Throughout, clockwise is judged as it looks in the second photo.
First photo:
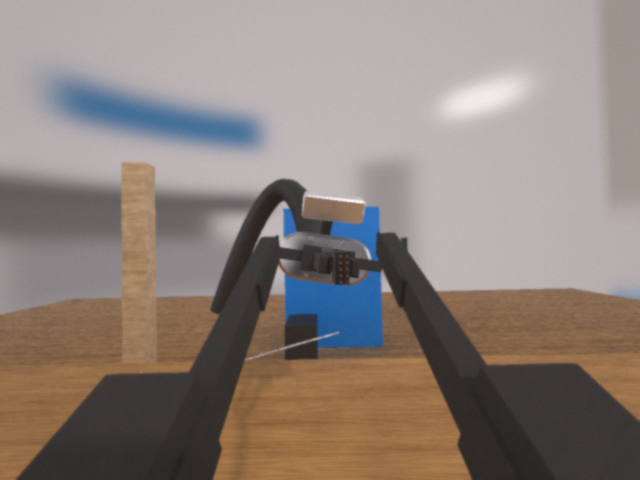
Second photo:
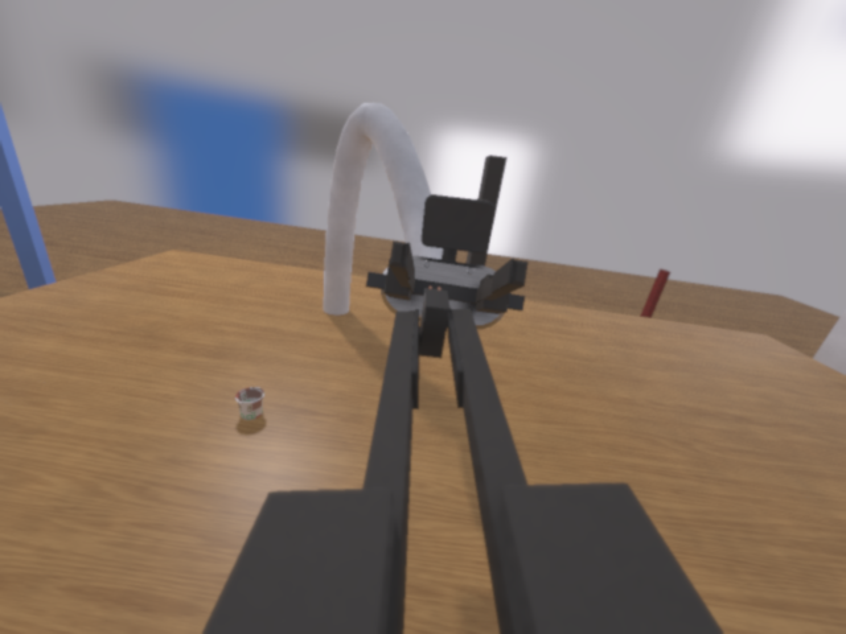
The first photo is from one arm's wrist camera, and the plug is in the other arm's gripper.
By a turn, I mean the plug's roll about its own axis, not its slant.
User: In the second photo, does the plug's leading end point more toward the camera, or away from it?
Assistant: away
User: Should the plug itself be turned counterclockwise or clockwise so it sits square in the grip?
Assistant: counterclockwise
